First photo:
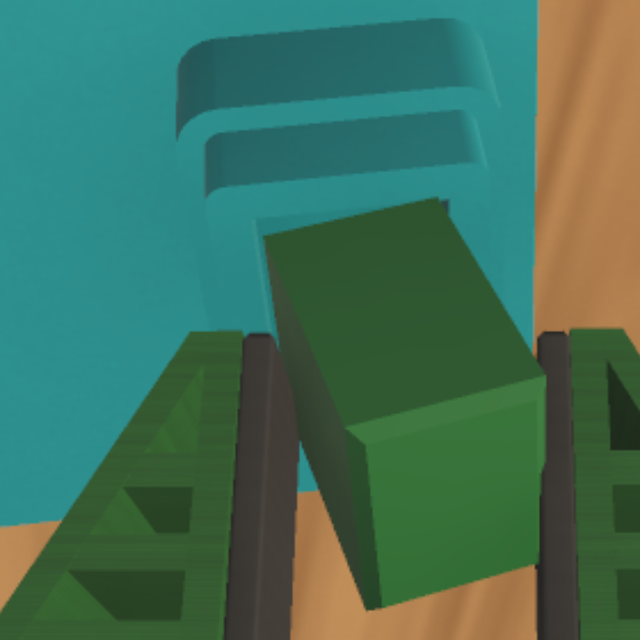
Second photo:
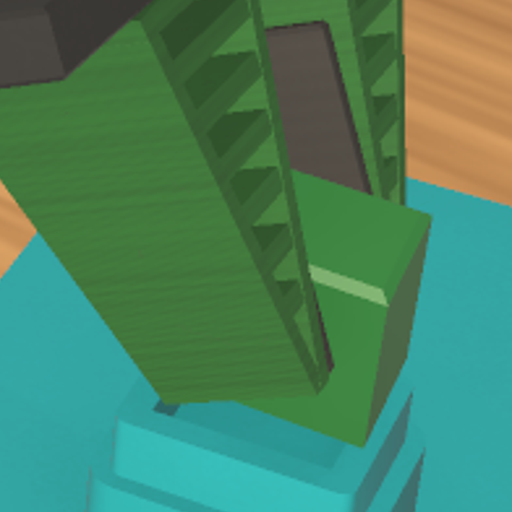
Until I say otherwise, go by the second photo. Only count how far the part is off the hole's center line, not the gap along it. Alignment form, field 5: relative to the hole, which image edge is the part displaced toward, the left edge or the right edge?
Right edge
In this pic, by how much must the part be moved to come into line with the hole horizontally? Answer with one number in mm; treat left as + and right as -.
+3 mm
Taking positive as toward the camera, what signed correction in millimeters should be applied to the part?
-1 mm
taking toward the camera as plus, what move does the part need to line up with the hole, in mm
-1 mm
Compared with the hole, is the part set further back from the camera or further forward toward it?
Further forward
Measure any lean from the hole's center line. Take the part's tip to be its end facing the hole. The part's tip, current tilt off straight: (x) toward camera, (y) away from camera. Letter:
y
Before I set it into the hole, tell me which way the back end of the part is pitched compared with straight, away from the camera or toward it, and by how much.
Toward the camera by 12°
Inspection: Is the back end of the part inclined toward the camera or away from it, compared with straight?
The back end is inclined 12° toward the camera.
